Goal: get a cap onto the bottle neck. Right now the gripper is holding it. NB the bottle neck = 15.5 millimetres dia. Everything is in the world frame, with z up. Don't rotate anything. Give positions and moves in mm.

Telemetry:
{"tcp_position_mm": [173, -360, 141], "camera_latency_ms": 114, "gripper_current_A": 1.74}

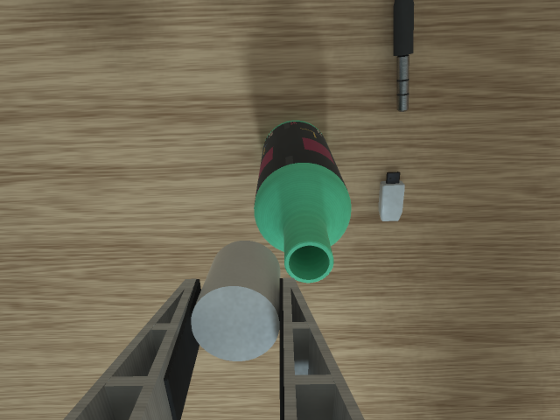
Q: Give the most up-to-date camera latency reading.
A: 114 ms
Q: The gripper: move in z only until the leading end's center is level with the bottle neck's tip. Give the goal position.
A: [173, -360, 135]
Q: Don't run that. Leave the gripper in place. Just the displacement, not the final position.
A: [0, 0, 0]
